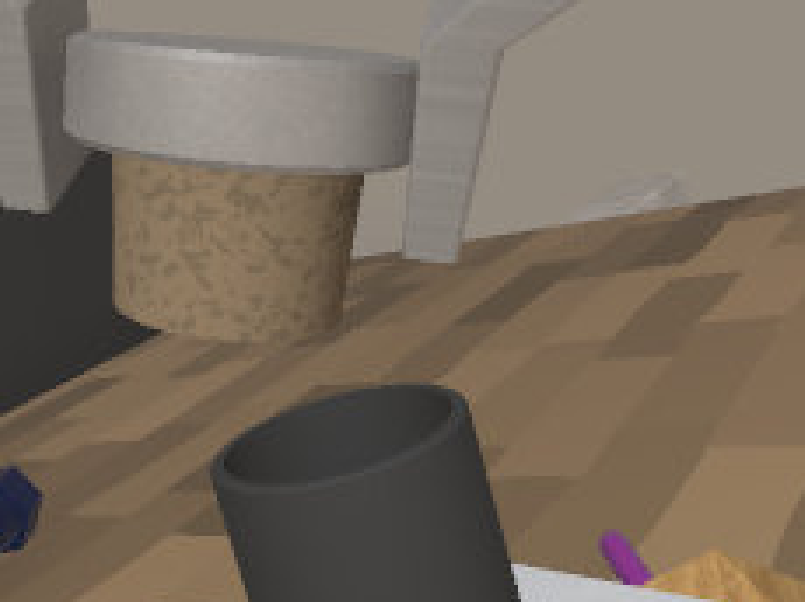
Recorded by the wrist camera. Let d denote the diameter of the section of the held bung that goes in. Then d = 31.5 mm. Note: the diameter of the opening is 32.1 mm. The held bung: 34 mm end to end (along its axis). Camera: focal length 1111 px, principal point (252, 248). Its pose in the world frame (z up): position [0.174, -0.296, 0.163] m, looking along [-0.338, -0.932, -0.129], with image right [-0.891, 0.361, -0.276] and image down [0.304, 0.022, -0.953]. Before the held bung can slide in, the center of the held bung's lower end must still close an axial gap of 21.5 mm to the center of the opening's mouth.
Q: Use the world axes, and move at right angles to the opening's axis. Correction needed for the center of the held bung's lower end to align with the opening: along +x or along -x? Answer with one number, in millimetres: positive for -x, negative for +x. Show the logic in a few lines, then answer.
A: Move right ≈ 9.3 mm, along [-0.94, 0.34, 0.00]
Move farther from the camera ≈ 3.7 mm, along [-0.34, -0.94, 0.00]
x: 9.3 × -0.94 + 3.7 × -0.34 = -10.0 mm
Final answer: +10.0
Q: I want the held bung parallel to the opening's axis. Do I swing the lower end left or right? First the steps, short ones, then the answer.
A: Lower end at (227, 305)
30 mm back along its center line: (246, 74)
If it were straight, that would be at (161, 82)
The difference has a component of 83.2 px right
At about 7.96 px/mm, that's 83.2 / 7.96 = 10.5 mm
Its tail end leans asin(10.5 / 30) = 20° that way, so its lower end points left
Final answer: right
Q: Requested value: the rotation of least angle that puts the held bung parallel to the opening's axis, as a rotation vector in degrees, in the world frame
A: [13, 17, 0]
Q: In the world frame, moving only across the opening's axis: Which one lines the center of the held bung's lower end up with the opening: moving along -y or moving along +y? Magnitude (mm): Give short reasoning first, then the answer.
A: Move right ≈ 9.3 mm, along [-0.94, 0.34, 0.00]
Move farther from the camera ≈ 3.7 mm, along [-0.34, -0.94, 0.00]
y: 9.3 × 0.34 + 3.7 × -0.94 = -0.3 mm
Final answer: 0.3 mm -y
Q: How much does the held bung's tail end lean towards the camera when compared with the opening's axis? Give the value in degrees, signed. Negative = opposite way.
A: +6
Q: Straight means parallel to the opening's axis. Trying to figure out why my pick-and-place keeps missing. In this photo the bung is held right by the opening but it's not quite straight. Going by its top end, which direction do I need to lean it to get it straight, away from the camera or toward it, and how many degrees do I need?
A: Away from the camera, 6°
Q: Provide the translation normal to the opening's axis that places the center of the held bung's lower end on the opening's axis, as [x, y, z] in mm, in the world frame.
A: [-10.0, -0.3, 0.0]
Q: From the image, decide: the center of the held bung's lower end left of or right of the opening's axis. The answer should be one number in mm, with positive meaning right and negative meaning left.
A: -9.3
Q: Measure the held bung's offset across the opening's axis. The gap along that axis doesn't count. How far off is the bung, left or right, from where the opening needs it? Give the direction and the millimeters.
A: 9.3 mm left
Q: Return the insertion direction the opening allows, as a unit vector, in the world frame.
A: [0.00, 0.00, -1.00]
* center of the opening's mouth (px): (336, 431)
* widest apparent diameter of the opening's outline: 236 px
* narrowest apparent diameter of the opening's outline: 73 px
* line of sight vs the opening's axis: 72°
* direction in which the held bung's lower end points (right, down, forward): [-0.08, 0.97, 0.22]
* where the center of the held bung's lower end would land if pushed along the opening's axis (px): (272, 458)
